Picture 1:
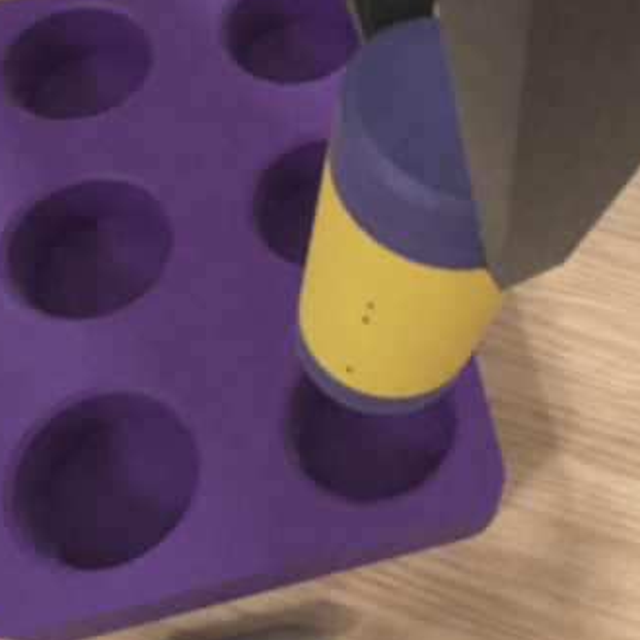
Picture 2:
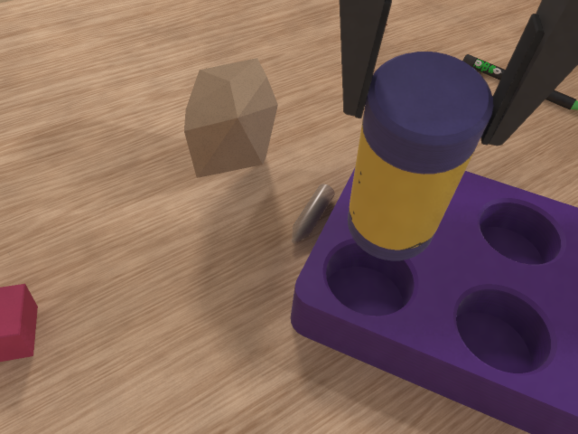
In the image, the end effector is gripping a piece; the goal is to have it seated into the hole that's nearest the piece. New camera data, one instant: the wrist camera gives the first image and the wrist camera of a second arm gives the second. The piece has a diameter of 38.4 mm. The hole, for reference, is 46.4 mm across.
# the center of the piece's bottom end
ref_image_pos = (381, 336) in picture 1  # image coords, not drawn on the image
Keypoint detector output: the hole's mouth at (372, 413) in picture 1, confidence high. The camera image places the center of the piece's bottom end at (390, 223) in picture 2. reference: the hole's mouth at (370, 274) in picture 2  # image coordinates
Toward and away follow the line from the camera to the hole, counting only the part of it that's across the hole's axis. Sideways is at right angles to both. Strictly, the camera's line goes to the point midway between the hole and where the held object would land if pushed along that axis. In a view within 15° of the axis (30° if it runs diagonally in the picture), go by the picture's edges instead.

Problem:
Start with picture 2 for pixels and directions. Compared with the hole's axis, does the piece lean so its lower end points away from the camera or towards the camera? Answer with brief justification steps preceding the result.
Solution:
Lower end at (390, 223)
50 mm back along its center line: (410, 157)
If it were straight, that would be at (419, 137)
The difference has a component of 18.9 px towards the camera
At about 1.72 px/mm, that's 18.9 / 1.72 = 11.0 mm
Its upper end leans asin(11.0 / 50) = 13° that way, so its lower end points away from the camera
=> Away

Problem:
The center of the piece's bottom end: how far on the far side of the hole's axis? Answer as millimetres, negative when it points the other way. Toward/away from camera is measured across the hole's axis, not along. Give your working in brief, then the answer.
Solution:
Picture 2: lower end at (390, 223), hole at (370, 274)
Picture 1: lower end at (381, 336), hole at (372, 413)
Let g be the gap along the axis, d the offset away from picture 2's camera, and s the offset to the right in picture 2
s ≈ 1.1 mm
In picture 2 it looks 24.5 mm out along the axis: 0.6 g + 0.8 d = 24.5
In picture 1 it looks 5.9 mm across the axis (right is positive): -1.0 d - 0.02 s = 5.9
Solving: g = 48.7 mm, d = -5.9 mm
=> -5.9

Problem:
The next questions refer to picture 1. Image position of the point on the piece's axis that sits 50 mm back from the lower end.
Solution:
(426, 222)

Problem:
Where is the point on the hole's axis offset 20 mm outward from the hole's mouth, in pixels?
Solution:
(366, 389)

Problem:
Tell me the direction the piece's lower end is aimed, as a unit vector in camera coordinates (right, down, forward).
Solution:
[-0.29, 0.48, 0.83]

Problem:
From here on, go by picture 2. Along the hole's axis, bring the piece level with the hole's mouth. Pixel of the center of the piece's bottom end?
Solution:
(369, 284)

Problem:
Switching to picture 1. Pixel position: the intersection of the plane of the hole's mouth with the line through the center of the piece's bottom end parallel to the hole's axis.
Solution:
(392, 403)
